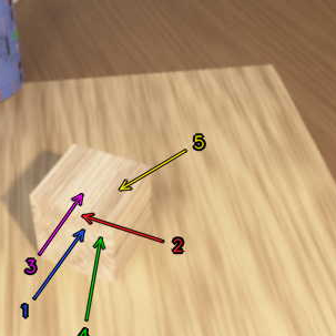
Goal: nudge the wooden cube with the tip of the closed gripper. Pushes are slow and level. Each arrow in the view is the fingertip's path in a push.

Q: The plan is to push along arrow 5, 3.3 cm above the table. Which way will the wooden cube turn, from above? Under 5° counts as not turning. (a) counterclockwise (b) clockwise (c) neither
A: c
